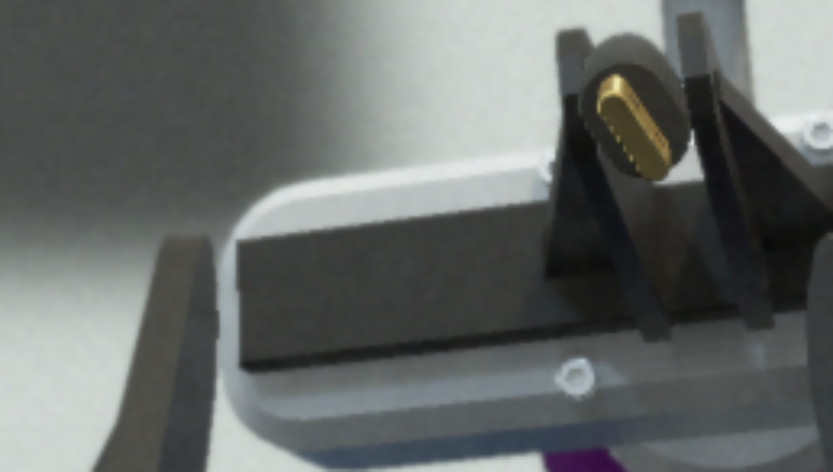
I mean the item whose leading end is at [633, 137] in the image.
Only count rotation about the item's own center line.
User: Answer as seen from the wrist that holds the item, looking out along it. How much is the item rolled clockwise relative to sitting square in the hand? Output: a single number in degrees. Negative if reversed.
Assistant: 24

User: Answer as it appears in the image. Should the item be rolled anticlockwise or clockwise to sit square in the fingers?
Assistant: clockwise
